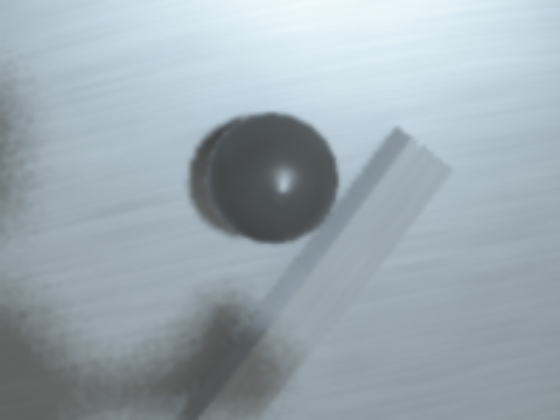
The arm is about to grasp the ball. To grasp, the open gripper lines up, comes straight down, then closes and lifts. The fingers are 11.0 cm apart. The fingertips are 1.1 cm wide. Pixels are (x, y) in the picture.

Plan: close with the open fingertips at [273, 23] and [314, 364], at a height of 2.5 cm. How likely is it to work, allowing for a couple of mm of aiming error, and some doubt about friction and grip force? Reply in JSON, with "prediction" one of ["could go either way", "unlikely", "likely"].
{"prediction": "could go either way"}
